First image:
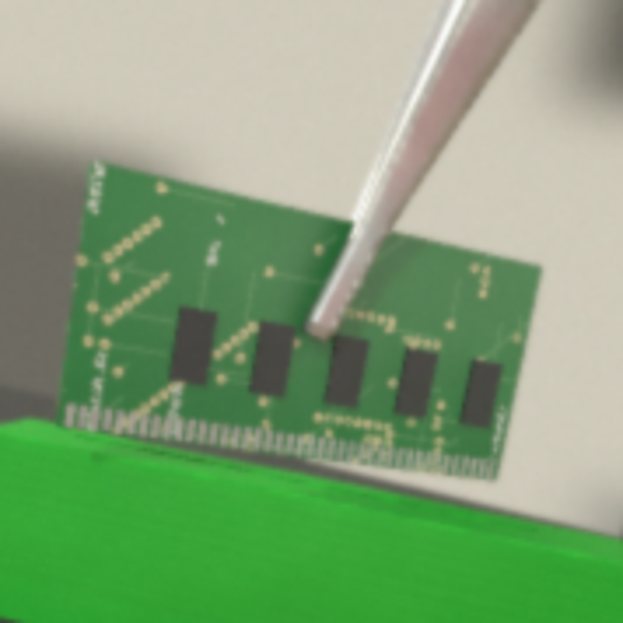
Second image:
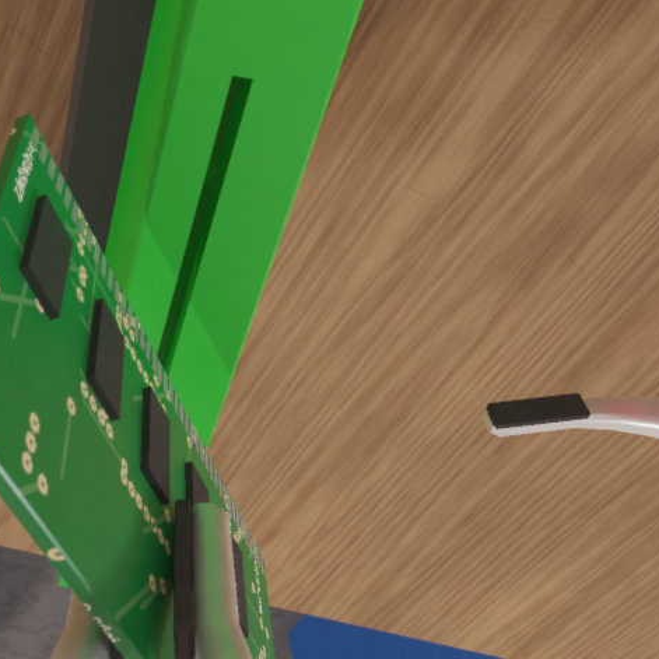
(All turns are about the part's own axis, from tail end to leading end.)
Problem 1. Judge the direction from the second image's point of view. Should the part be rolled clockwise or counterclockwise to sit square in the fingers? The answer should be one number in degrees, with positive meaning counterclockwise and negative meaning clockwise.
-18

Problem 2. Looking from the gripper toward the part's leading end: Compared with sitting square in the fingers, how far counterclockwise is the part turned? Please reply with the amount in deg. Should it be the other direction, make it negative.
18

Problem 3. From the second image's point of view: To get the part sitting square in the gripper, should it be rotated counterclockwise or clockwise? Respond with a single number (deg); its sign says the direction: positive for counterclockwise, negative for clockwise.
-18
